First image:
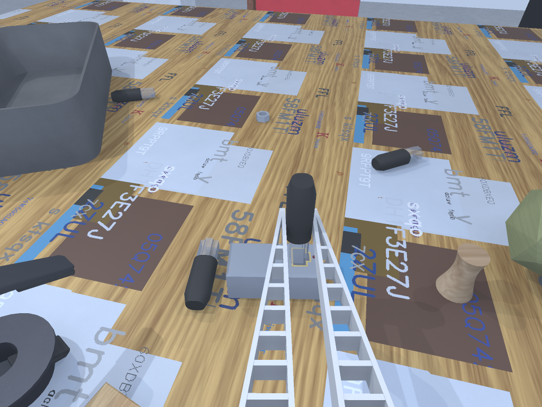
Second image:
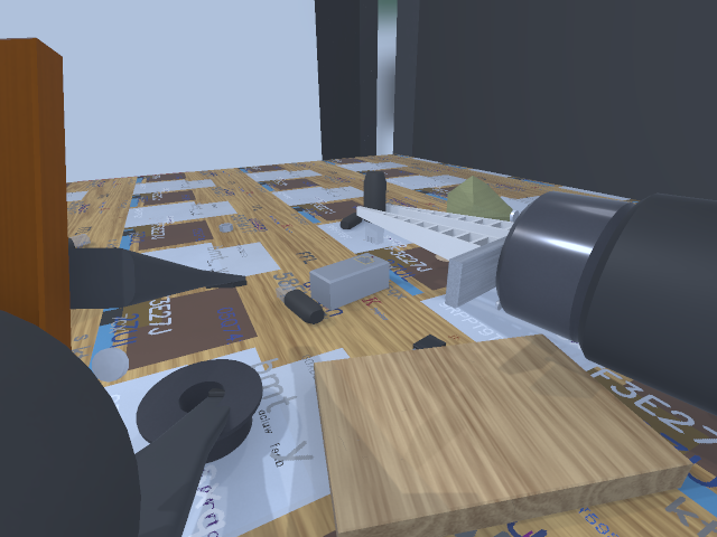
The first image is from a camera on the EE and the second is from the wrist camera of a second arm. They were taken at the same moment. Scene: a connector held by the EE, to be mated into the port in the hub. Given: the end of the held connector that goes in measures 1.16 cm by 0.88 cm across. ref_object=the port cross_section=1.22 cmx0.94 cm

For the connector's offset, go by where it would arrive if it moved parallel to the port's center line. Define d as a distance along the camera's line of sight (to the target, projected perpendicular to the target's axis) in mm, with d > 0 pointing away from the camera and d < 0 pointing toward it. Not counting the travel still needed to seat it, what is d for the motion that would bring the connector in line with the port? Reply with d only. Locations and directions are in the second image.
13.9
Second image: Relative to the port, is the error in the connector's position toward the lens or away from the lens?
Toward the lens
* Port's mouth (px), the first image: (299,256)
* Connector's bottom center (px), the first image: (296,254)
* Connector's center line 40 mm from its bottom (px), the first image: (301,193)
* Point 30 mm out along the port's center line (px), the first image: (302,219)
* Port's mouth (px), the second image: (363,260)
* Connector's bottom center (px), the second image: (374,241)
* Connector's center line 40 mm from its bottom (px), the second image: (375,182)
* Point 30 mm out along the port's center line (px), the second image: (363,221)
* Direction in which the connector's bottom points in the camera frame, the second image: [0.02, 0.91, 0.41]
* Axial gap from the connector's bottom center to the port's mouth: 19.8 mm
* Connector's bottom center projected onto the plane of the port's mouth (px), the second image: (374,267)
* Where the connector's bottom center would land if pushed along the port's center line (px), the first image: (294,278)
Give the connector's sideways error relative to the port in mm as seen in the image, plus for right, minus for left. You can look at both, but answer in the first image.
-1.7 mm
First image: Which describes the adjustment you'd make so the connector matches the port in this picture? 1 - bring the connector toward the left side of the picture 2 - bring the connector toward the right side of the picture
2
